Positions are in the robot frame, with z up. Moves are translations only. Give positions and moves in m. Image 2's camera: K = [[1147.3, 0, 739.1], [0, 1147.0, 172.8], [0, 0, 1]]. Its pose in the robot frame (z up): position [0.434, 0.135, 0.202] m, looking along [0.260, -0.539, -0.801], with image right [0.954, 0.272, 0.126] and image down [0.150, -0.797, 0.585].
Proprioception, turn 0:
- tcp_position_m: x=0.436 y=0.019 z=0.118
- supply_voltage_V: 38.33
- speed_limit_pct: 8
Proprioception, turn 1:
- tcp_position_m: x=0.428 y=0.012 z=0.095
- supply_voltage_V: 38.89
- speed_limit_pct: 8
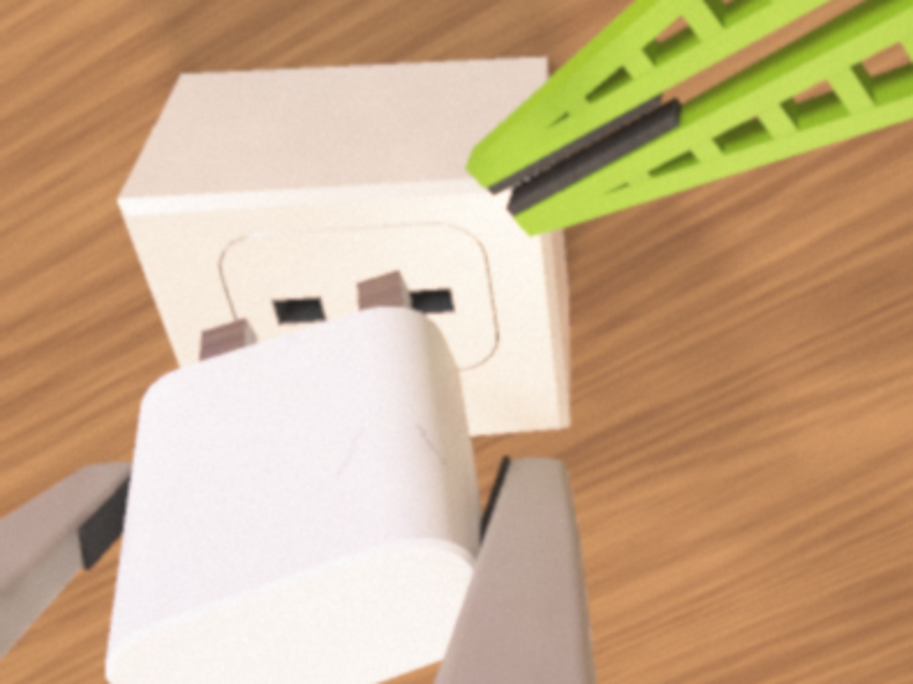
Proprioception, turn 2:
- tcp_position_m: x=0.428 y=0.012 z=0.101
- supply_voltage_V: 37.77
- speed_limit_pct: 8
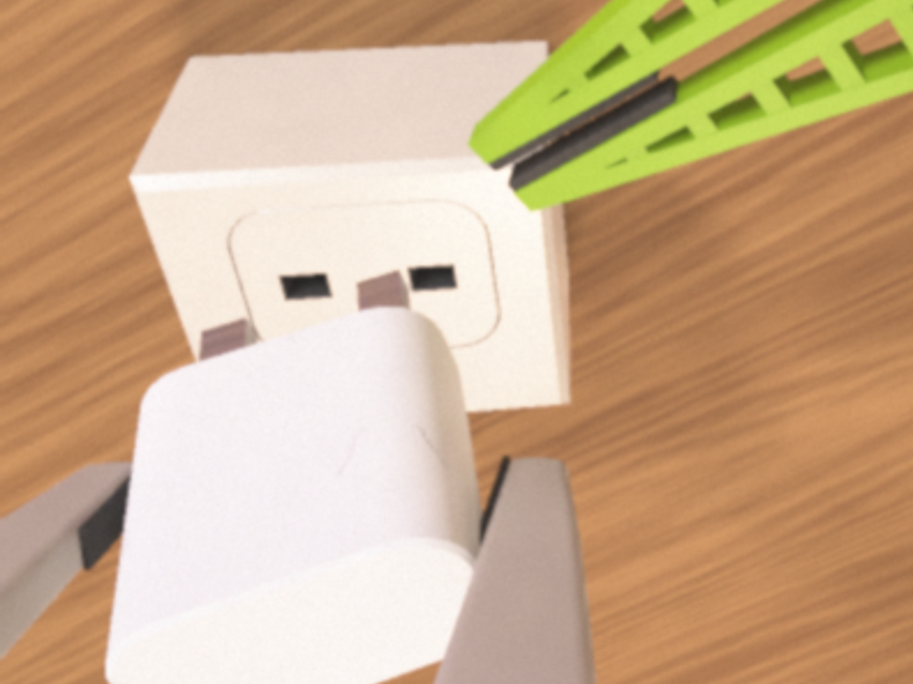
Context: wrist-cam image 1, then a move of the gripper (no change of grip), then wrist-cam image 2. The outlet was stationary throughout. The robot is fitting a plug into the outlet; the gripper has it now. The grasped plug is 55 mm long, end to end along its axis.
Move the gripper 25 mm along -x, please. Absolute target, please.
x=0.403 y=0.012 z=0.101
